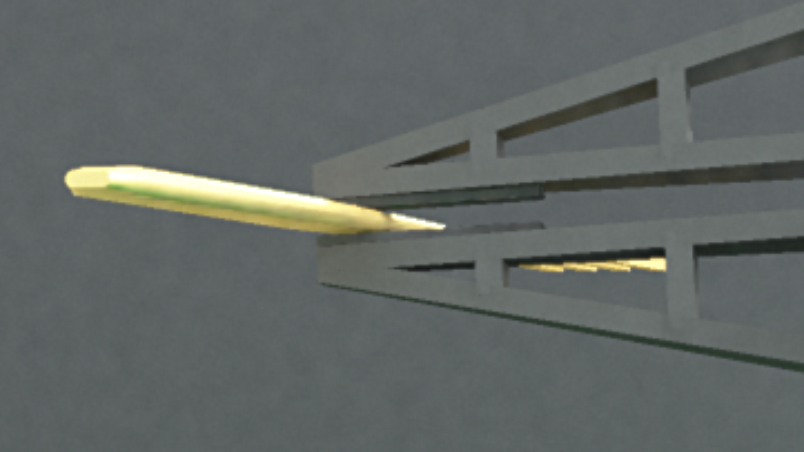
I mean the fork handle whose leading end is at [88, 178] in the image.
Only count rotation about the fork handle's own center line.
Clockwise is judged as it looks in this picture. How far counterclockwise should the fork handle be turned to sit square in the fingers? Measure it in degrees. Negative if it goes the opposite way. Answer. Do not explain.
+5
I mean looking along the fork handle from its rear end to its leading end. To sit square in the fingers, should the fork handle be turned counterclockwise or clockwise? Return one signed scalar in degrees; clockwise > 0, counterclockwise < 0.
+5
